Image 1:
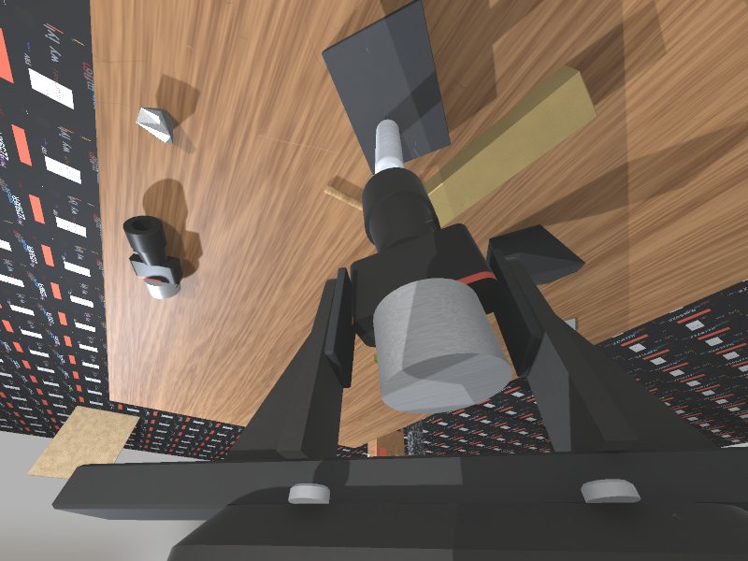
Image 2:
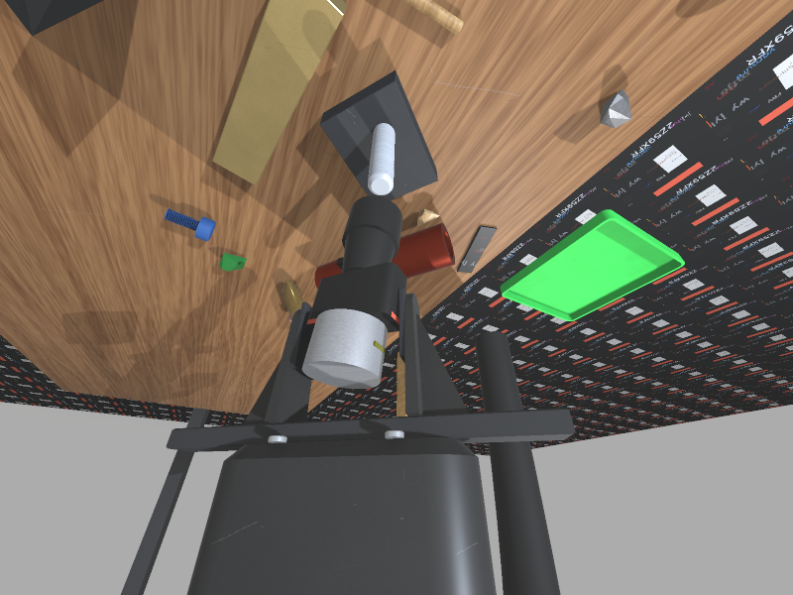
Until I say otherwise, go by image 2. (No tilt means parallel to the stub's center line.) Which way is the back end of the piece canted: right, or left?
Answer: It's canted left.
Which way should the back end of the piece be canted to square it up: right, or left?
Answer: It should be canted right.
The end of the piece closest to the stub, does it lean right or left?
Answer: It leans right.
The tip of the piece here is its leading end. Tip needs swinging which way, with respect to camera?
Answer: Away from the camera.
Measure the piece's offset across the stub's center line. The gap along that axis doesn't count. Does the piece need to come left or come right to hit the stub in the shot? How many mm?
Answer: Right, 0.7 mm
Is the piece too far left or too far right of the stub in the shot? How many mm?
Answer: Left, 0.7 mm
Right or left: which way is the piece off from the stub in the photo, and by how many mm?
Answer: Left, 0.7 mm
